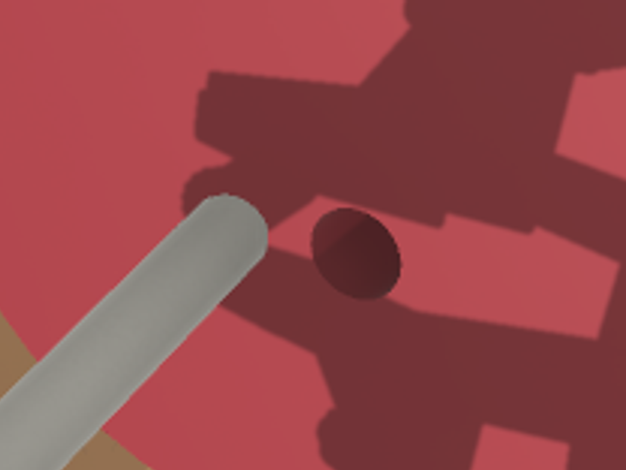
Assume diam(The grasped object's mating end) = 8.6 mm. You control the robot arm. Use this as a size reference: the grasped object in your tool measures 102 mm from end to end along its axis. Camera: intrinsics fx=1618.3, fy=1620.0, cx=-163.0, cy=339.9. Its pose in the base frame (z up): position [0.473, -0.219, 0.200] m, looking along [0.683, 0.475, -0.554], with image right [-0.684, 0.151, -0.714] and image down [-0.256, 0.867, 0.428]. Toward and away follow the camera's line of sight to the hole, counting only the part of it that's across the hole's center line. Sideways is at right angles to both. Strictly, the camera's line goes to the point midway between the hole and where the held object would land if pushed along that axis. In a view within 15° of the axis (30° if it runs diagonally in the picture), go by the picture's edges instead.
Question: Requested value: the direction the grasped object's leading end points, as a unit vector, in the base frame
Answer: [0.06, -0.14, -0.99]

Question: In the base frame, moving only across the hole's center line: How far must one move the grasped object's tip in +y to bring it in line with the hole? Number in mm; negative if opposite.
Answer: +7.1

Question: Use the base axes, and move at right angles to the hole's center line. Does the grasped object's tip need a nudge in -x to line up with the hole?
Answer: Yes

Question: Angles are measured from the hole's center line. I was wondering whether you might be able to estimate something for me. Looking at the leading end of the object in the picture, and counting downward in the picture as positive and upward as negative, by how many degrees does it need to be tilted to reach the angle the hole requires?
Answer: +8.3°

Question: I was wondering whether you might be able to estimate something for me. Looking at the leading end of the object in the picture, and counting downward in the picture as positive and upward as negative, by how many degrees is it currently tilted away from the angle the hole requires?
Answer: -8.3°

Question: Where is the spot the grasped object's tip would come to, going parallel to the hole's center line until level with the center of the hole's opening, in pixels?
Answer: [299, 183]

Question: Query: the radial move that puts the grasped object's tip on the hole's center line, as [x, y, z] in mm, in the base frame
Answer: [-6.8, 7.1, 0.0]

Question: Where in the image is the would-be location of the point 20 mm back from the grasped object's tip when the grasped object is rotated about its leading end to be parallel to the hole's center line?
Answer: [119, 304]

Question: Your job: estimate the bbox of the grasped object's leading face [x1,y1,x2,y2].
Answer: [203, 194, 268, 256]

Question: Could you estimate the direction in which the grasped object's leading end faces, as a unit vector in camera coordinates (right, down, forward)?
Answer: [0.64, -0.56, 0.52]

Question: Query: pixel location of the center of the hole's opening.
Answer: [355, 254]

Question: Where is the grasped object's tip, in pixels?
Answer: [235, 226]

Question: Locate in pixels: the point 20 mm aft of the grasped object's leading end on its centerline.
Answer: [131, 331]

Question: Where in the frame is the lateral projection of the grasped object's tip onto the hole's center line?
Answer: [292, 300]
